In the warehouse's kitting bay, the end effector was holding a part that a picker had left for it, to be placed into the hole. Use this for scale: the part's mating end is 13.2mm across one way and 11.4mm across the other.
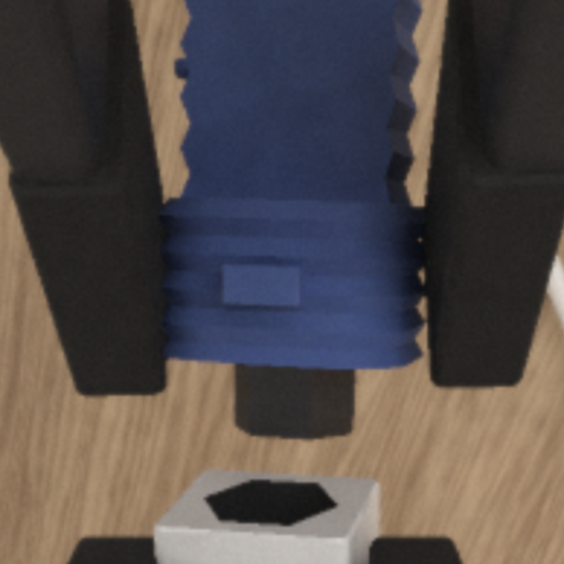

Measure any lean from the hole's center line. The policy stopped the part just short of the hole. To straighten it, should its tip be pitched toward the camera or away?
Its tip should be pitched away from the camera.

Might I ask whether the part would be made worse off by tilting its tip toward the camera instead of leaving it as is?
Yes

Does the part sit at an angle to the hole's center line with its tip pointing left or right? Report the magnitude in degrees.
Left, 3.2°

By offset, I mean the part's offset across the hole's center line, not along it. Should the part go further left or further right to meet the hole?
left

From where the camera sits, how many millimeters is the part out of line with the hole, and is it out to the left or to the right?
2.6 mm, to the right

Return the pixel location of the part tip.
(292, 430)

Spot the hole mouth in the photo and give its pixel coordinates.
(270, 501)

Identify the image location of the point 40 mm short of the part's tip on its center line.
(304, 20)

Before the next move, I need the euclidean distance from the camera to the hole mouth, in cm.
14.5 cm

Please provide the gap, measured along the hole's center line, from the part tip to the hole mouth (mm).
7.5 mm

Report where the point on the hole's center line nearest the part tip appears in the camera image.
(268, 435)

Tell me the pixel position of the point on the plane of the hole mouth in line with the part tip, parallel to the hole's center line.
(294, 496)

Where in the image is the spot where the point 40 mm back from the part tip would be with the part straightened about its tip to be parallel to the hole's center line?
(282, 16)

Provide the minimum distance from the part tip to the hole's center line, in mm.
2.9 mm
